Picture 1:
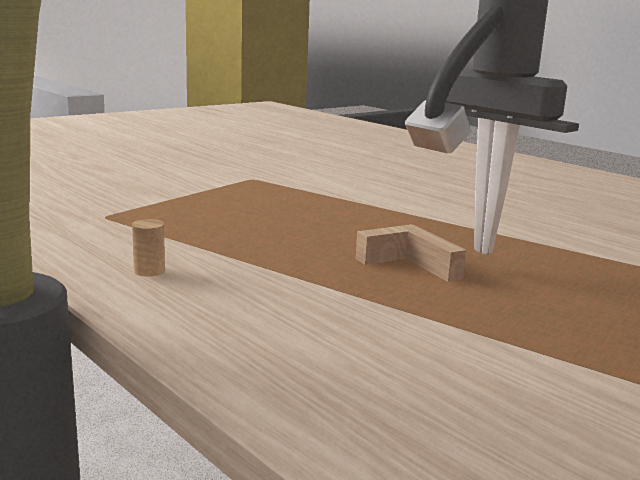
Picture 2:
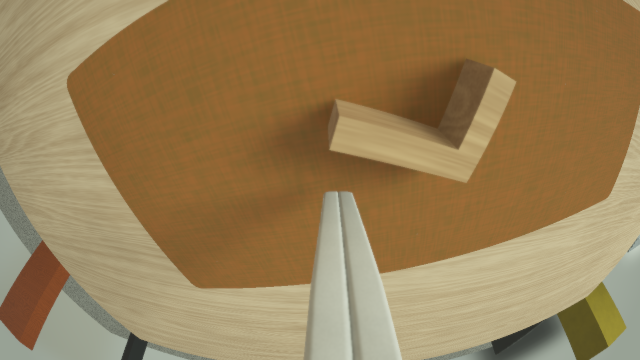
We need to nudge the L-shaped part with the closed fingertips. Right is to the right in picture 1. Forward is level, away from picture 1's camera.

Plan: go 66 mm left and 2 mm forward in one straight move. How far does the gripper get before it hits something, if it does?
About 30 mm
